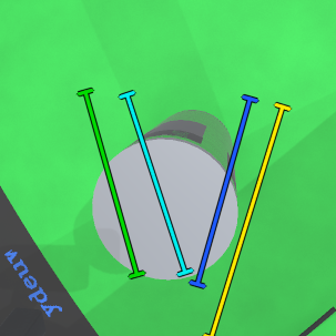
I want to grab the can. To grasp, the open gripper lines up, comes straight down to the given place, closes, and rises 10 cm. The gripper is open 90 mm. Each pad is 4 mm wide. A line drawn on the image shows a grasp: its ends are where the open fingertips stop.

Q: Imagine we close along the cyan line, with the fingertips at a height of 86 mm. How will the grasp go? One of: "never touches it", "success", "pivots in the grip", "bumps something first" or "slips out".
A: success
